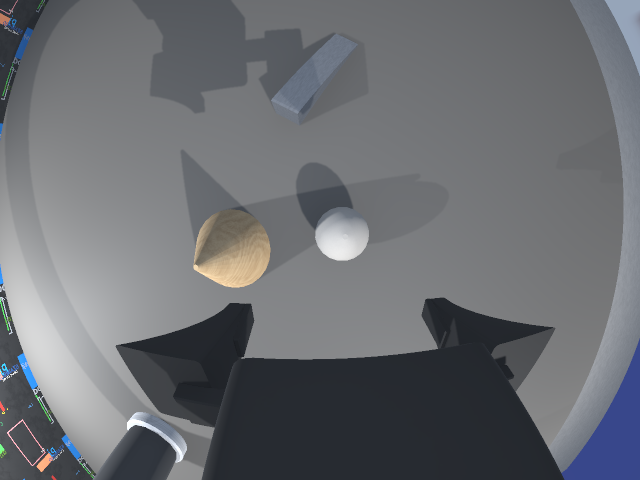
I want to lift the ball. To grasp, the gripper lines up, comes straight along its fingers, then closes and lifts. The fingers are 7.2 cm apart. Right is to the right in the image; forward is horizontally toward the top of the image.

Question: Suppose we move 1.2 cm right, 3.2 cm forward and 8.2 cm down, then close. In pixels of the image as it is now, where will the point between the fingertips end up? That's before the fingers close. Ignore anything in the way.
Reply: [347, 222]

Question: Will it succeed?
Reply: Yes.
